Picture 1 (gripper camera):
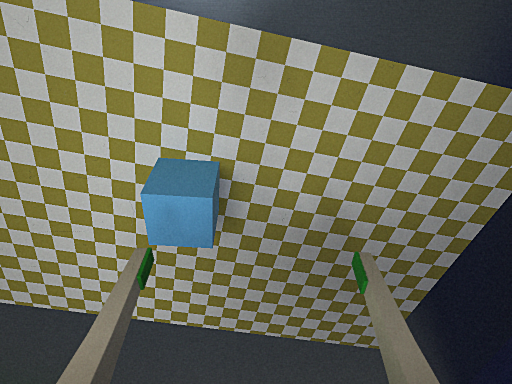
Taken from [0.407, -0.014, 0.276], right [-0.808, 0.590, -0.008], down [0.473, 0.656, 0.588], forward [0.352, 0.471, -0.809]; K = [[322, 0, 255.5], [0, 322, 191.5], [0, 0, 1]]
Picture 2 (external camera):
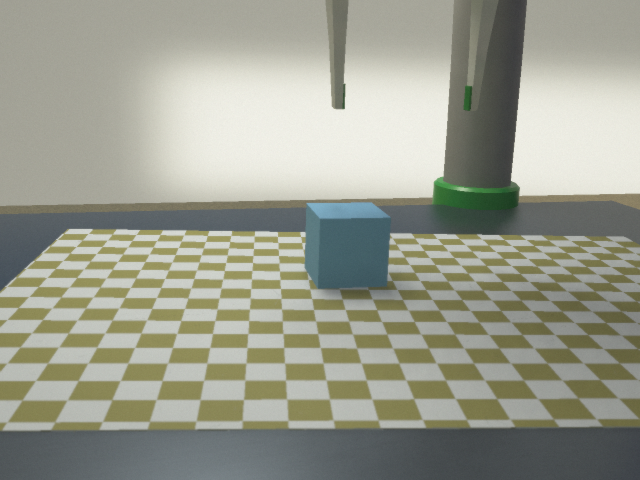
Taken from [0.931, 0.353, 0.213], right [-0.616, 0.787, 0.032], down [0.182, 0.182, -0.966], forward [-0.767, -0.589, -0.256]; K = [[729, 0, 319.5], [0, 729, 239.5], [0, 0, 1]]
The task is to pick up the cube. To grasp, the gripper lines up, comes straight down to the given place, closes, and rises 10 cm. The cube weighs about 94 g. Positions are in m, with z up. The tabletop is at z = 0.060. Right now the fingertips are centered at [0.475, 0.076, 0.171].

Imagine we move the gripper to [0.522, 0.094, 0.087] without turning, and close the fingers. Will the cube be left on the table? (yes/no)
yes

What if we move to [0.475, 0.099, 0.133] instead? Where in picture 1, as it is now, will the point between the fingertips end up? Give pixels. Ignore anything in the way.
[276, 228]

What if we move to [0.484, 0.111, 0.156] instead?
[277, 275]

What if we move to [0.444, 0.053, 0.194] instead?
[284, 230]

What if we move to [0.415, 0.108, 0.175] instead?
[406, 246]

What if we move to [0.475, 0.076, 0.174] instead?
[253, 259]

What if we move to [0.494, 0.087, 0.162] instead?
[236, 267]

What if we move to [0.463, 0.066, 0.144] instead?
[260, 193]

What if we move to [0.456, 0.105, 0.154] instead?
[314, 247]
